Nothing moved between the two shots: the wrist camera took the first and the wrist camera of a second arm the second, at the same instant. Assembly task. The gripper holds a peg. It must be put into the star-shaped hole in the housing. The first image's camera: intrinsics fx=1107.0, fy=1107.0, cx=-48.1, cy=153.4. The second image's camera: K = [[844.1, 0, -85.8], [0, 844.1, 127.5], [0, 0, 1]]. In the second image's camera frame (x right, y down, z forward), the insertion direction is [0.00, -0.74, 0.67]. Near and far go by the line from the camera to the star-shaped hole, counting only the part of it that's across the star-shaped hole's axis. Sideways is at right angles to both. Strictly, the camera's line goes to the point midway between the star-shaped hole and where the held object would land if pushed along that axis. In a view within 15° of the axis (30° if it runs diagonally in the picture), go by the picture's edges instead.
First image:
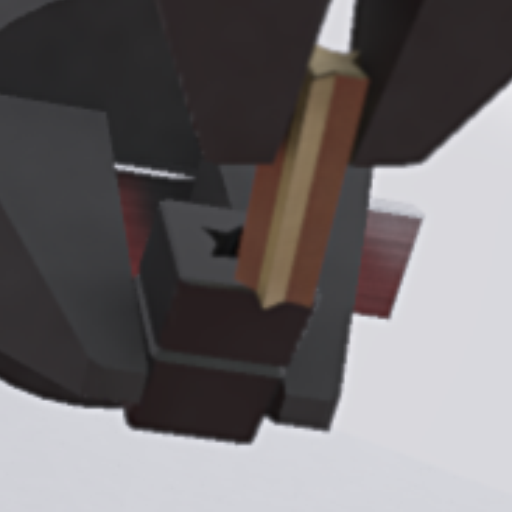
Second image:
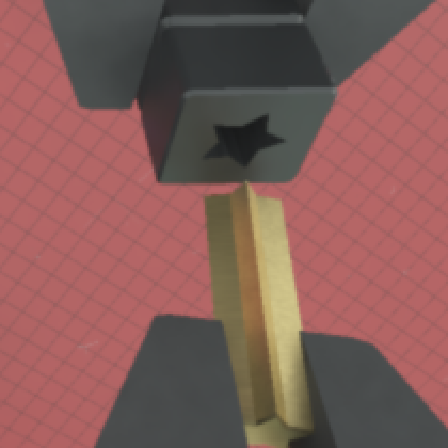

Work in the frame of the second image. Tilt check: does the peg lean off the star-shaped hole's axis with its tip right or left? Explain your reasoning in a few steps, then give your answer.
Tip at (239, 203)
20 mm back along its center line: (259, 364)
If it were straight, that would be at (293, 366)
The difference has a component of 31.6 px left
At about 10.74 px/mm, that's 31.6 / 10.74 = 2.9 mm
Its rear end leans asin(2.9 / 20) = 8° that way, so its tip points right
So: Right
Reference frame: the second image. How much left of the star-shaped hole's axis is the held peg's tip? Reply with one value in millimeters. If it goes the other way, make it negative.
+2.4
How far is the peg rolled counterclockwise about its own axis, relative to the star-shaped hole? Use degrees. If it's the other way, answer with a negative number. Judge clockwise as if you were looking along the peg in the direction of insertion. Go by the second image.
+23
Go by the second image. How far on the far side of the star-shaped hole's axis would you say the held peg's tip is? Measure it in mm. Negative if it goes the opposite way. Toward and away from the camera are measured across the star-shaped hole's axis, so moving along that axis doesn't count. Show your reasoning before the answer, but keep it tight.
The second image: tip at (239, 203), star-shaped hole at (243, 141)
The first image: tip at (275, 287), star-shaped hole at (238, 246)
Let g be the gap along the axis, d the offset away from the second image's camera, and s the offset to the right in the second image
s ≈ -2.4 mm
In the second image it looks 6.5 mm out along the axis: 0.79 g + 0.61 d + 0.01 s = 6.5
In the first image it looks -2.6 mm out along the axis: 0.85 g - 0.34 d + 0.4 s = -2.6
Solving: g = 1.5 mm, d = 8.7 mm
So: +8.7
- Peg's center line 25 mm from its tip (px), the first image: (322, 79)
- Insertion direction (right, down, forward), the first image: [-0.18, 0.83, 0.53]
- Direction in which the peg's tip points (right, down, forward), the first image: [-0.02, 0.84, 0.54]
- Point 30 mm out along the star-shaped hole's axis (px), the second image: (337, 411)
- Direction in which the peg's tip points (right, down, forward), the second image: [0.16, -0.74, 0.66]
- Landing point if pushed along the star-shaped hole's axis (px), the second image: (236, 192)
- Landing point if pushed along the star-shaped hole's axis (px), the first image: (270, 299)
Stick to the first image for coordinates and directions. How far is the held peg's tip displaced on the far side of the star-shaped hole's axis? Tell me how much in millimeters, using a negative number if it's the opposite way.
-7.3
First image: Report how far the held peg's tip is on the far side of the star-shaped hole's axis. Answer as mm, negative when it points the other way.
-7.3
